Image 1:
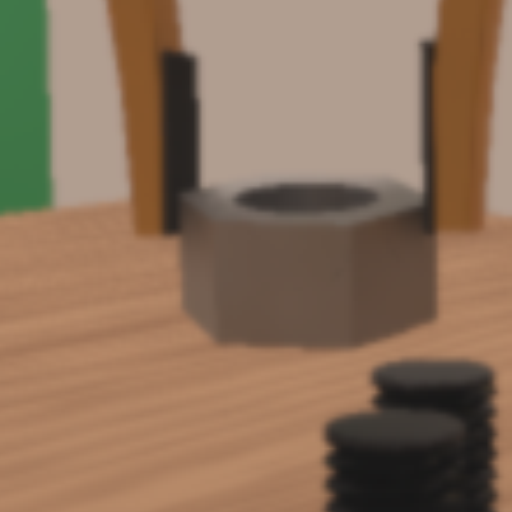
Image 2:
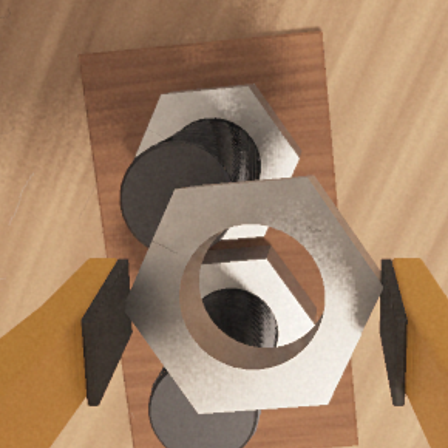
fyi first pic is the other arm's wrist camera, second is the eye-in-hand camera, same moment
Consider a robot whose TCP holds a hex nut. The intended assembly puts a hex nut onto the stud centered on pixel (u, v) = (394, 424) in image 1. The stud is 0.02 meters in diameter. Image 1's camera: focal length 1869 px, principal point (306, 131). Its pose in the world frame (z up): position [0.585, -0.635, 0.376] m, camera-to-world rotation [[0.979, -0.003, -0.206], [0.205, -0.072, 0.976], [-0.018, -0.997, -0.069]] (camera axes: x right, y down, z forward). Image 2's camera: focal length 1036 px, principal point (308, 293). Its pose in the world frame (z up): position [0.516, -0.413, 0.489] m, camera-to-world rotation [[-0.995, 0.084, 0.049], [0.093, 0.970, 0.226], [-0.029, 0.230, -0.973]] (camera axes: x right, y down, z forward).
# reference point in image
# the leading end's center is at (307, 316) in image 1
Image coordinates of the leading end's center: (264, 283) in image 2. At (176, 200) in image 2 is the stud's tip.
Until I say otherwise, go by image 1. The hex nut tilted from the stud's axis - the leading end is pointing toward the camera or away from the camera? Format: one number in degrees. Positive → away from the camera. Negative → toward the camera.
5.9

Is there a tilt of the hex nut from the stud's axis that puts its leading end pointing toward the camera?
no

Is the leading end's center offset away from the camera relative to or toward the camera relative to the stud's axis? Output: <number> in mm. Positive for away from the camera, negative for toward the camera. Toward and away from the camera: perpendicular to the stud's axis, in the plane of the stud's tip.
14.9

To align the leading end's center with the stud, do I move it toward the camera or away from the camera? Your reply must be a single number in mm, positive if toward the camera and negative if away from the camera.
14.9

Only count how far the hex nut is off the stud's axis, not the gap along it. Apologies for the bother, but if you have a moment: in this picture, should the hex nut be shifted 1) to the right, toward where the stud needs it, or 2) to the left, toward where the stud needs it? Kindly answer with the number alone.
1

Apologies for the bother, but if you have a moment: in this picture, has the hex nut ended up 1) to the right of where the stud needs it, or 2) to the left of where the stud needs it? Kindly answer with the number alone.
2
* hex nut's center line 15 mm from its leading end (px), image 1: (306, 211)
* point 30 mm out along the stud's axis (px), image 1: (391, 199)
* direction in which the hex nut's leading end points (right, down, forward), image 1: [0.02, 0.98, 0.17]
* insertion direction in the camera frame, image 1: [0.02, 1.00, 0.07]
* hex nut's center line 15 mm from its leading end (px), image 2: (253, 295)
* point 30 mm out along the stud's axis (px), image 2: (142, 231)
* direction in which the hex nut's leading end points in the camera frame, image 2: [0.06, -0.13, 0.99]
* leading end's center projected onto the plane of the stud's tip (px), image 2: (269, 267)
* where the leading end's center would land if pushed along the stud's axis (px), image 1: (309, 401)

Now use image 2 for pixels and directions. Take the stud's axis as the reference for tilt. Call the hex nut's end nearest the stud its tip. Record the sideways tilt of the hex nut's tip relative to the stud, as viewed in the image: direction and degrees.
Right, 1.8°

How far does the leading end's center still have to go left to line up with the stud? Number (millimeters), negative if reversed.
15.3
